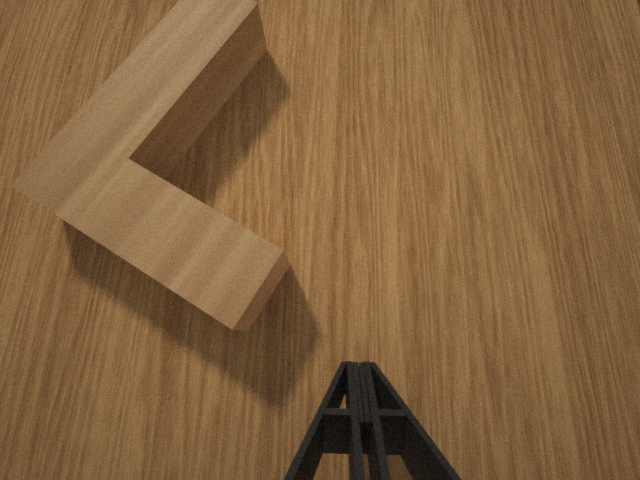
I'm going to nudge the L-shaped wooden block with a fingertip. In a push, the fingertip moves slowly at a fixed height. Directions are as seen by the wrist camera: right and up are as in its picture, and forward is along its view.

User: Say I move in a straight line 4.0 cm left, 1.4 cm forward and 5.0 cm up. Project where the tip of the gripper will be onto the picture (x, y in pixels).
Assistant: (237, 214)

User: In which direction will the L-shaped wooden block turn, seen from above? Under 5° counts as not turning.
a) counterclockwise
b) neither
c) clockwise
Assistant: b
